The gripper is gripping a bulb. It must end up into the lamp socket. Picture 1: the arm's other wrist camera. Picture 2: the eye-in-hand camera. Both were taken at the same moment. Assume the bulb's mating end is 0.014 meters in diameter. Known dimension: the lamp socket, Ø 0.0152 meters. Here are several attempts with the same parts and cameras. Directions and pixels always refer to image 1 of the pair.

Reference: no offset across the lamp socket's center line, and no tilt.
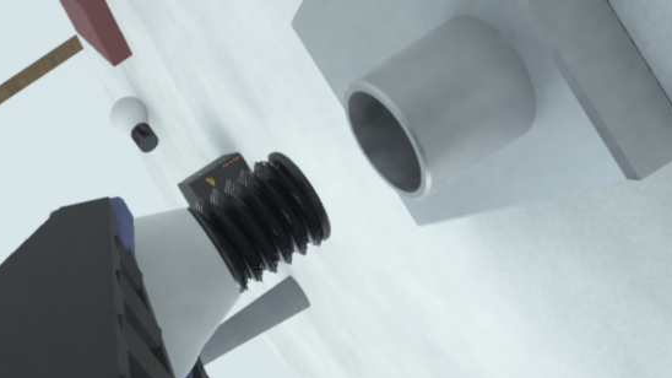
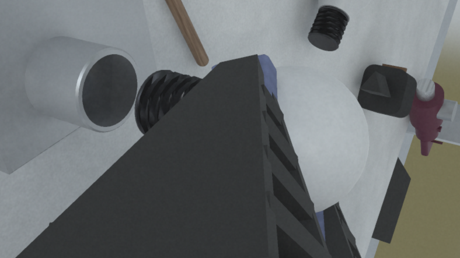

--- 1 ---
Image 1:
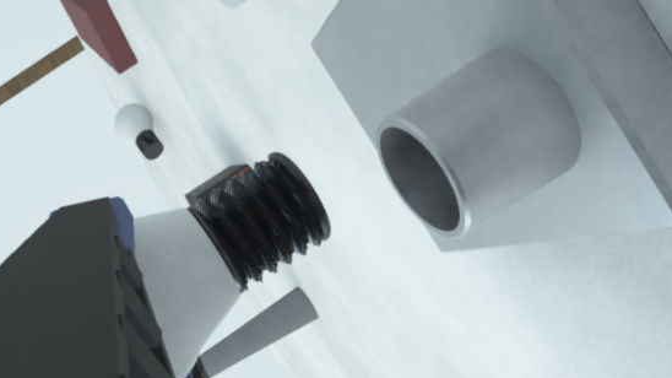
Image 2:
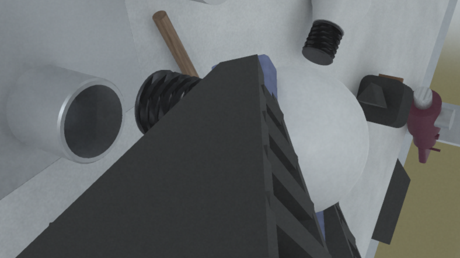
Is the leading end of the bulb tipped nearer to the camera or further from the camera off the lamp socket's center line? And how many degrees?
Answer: 0°
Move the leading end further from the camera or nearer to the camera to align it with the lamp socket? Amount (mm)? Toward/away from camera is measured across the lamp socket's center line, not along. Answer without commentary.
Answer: nearer, 3.5 mm
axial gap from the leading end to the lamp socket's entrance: 12.0 mm

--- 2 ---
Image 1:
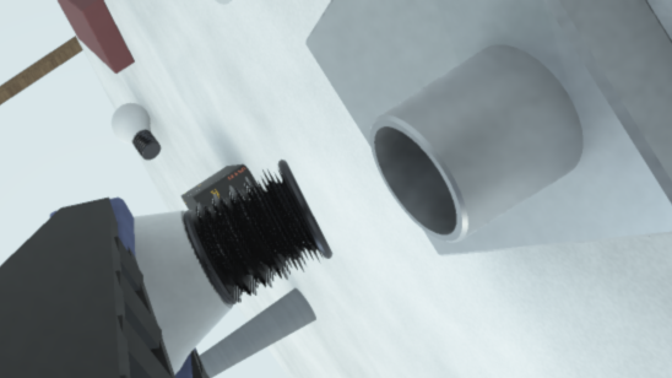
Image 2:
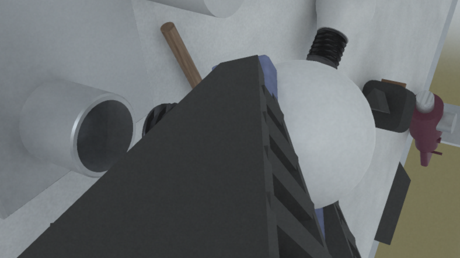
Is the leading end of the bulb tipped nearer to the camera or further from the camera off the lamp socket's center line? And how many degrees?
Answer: nearer, 14°
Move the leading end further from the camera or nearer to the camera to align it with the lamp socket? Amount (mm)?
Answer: nearer, 0.3 mm
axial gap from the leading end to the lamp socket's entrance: 11.9 mm
